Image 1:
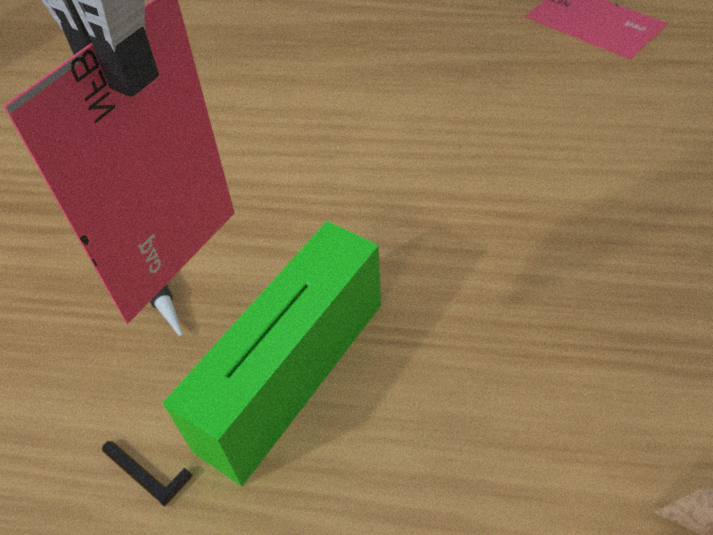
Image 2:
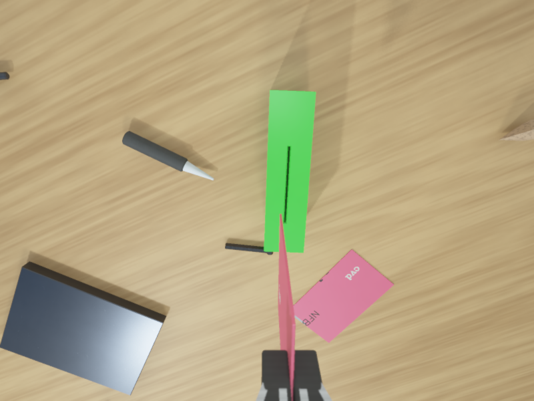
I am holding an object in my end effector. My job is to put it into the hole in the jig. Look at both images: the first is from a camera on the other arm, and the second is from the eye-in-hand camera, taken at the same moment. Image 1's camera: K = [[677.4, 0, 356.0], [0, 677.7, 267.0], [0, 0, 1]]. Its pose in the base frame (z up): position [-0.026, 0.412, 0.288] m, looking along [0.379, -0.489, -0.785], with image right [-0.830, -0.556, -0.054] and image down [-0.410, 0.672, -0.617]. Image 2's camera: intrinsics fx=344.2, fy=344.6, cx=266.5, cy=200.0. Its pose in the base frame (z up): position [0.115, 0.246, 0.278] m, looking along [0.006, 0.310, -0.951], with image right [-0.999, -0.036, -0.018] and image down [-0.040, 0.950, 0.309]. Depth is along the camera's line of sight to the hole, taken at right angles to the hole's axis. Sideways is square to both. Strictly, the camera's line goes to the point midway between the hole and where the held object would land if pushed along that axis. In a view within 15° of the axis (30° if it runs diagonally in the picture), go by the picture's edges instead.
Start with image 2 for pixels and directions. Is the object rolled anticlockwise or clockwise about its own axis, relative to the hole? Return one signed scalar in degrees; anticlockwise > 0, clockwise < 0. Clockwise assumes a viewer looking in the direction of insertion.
+2
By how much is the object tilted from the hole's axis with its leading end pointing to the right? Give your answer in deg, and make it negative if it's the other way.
-1
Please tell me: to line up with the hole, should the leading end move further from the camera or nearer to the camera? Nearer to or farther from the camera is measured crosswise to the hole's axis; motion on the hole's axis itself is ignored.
Nearer
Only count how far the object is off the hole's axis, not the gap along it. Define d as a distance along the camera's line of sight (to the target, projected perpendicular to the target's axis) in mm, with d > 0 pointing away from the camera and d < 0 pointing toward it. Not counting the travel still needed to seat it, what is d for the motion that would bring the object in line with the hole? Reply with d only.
-22.7
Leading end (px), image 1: x=183, y=265
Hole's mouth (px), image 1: x=269, y=327
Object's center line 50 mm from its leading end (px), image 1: x=140, y=154
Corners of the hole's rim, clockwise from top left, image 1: x=305, y=284, x=307, y=285, x=230, y=375, x=227, y=373
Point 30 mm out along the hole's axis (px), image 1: x=257, y=285
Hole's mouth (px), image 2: x=287, y=186
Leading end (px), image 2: x=279, y=261
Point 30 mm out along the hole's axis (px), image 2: x=288, y=199
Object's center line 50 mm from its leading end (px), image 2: x=284, y=322
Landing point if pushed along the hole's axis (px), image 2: x=278, y=217
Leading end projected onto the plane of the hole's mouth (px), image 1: x=224, y=363
